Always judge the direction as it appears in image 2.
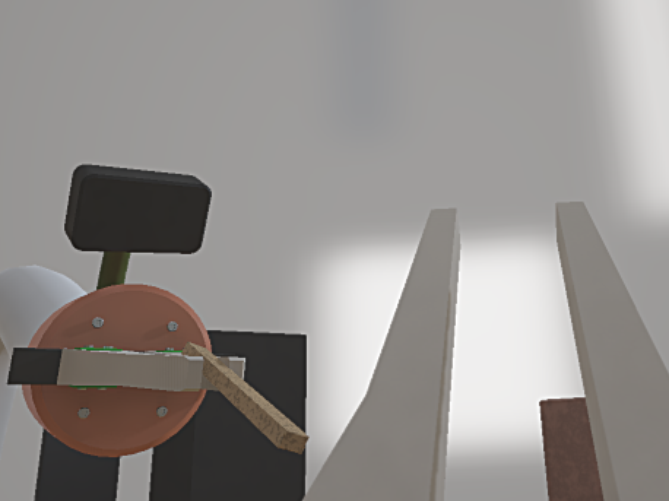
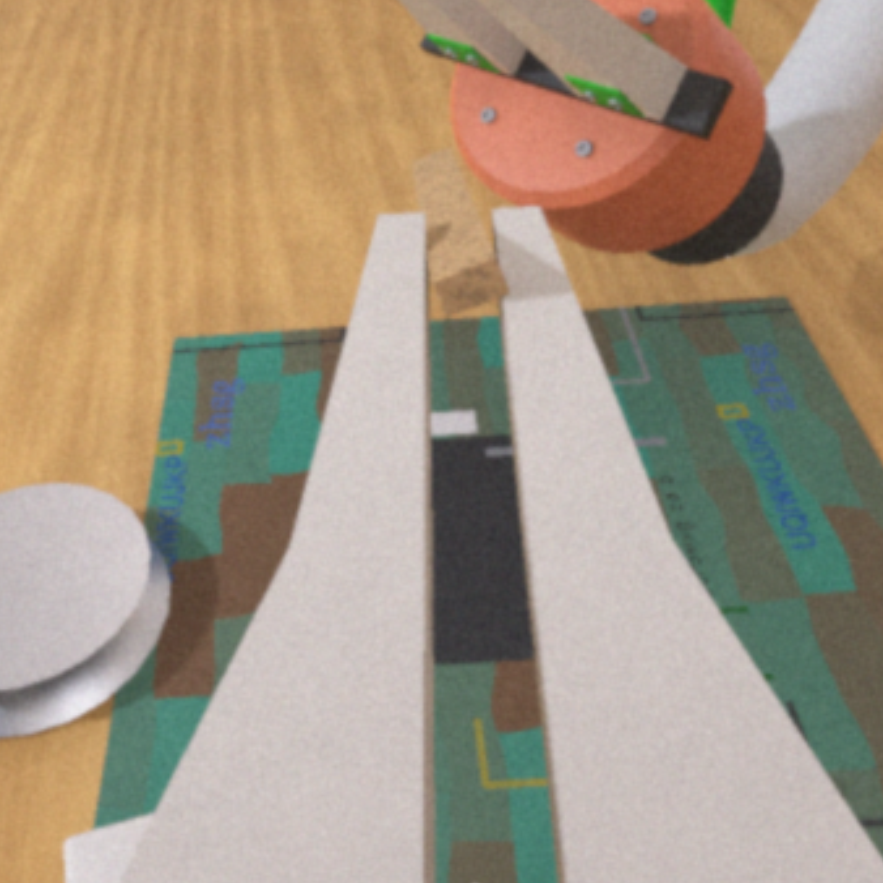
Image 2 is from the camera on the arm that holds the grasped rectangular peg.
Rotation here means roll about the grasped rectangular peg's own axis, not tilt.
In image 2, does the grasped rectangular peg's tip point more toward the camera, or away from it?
Away
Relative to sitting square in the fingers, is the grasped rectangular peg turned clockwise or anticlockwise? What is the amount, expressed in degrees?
Anticlockwise, 18.1 degrees
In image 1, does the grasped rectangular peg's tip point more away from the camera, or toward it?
Toward
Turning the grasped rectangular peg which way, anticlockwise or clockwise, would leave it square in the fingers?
Clockwise
